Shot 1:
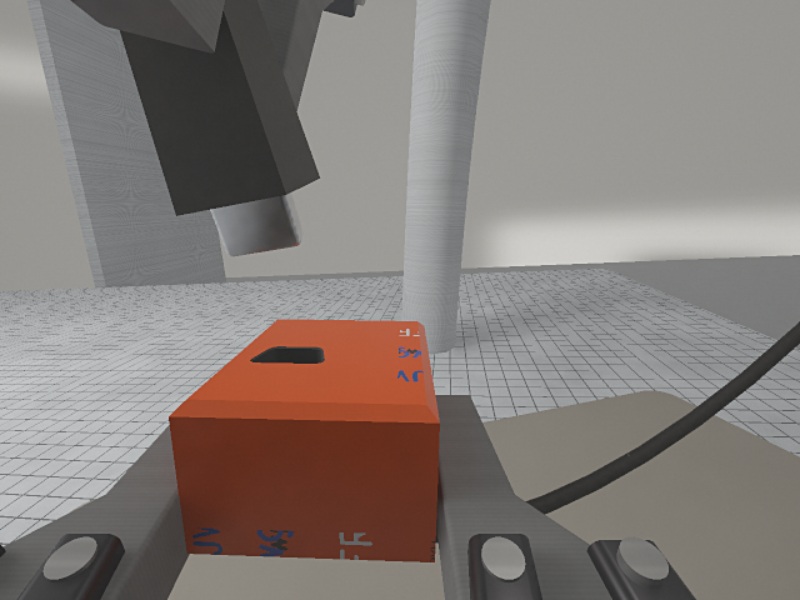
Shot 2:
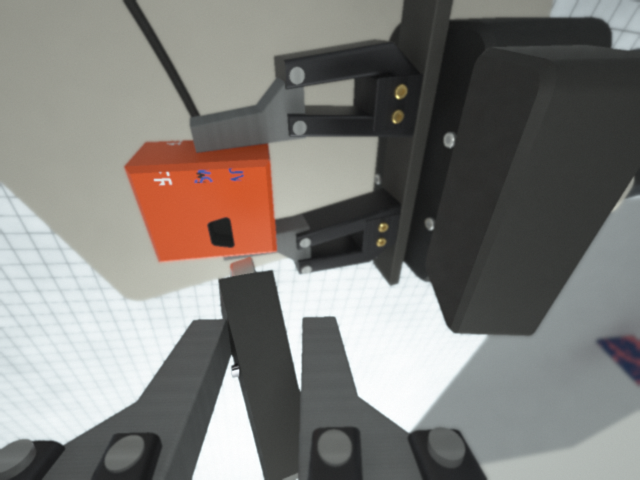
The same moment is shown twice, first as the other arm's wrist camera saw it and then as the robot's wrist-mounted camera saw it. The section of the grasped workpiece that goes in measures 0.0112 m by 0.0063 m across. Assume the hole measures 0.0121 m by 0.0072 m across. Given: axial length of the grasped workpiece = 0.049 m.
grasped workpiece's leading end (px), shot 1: (271, 245)
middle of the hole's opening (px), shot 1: (291, 354)
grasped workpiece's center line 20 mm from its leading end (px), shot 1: (221, 95)
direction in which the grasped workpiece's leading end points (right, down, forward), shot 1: [0.20, 0.90, 0.38]
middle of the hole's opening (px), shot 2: (221, 233)
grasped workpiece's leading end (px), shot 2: (241, 270)
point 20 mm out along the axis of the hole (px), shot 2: (215, 273)
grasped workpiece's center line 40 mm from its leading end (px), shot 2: (277, 423)
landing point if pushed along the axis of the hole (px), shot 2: (242, 231)
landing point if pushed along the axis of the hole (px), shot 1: (279, 371)

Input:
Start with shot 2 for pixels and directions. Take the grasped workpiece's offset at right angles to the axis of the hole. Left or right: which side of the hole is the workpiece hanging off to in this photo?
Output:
right

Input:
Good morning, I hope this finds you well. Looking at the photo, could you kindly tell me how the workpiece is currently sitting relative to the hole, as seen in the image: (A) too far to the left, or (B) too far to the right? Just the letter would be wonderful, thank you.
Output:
B

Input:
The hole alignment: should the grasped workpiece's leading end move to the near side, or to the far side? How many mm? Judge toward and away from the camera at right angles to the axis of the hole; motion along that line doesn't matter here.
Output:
far side, 1.7 mm

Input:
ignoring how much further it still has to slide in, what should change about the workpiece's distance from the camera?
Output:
make it farther

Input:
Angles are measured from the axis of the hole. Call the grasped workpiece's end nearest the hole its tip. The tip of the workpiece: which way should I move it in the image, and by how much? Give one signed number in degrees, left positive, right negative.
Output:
-13°

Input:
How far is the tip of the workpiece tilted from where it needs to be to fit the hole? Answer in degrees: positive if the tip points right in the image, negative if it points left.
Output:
-13°

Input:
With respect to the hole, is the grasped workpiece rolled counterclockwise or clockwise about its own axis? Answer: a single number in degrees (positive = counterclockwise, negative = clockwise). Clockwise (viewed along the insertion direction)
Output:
-6

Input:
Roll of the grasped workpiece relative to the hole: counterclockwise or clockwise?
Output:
clockwise

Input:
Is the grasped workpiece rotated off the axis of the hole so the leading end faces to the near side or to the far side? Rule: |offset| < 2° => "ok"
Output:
near side

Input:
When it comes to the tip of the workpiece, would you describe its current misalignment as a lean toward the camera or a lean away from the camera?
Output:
Toward
